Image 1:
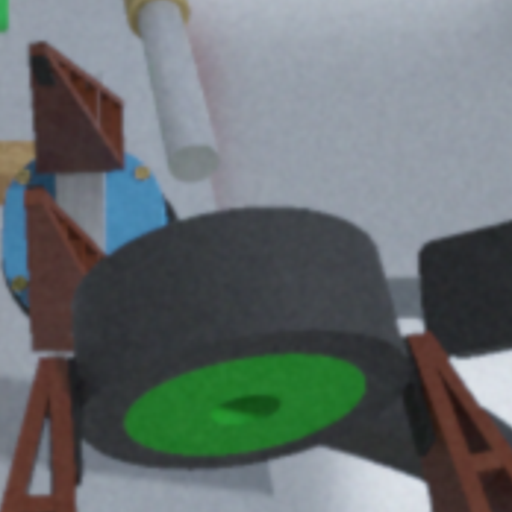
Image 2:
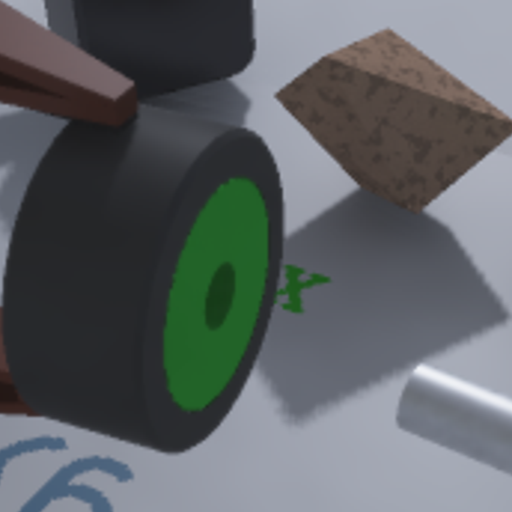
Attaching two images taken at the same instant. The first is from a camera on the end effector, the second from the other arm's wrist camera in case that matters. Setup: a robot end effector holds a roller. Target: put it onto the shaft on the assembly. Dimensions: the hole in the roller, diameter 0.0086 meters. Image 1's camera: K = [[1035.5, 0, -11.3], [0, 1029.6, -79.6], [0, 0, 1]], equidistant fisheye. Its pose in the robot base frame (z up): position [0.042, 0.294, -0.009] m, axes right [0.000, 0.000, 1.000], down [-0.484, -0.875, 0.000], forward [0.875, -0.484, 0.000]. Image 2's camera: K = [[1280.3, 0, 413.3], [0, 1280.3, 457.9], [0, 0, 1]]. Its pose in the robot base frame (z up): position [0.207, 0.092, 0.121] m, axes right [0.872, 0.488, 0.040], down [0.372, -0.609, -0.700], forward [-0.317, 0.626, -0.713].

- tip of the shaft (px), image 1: (193,163)
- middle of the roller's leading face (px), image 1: (227,292)
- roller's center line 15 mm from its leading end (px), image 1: (243,394)
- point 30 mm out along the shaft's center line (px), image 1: (227,313)
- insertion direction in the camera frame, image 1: [0.00, -0.48, 0.88]
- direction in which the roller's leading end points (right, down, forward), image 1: [-0.01, -0.62, 0.78]
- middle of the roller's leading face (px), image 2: (220,296)
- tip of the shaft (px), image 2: (414,395)
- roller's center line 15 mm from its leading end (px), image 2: (111,267)
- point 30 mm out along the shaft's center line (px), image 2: (197,307)
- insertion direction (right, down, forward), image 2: [0.87, 0.37, -0.32]
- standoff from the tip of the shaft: 29.3 mm
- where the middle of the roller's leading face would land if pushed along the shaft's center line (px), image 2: (429,380)
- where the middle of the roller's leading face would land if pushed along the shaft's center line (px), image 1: (193,146)
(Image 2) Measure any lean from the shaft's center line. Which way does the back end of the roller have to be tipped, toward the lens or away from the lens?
Away from the lens
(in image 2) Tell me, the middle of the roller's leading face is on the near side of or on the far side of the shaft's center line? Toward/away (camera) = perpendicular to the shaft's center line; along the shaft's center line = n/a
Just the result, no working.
far side
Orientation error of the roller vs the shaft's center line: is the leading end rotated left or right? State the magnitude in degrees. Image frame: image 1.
right, 2 degrees
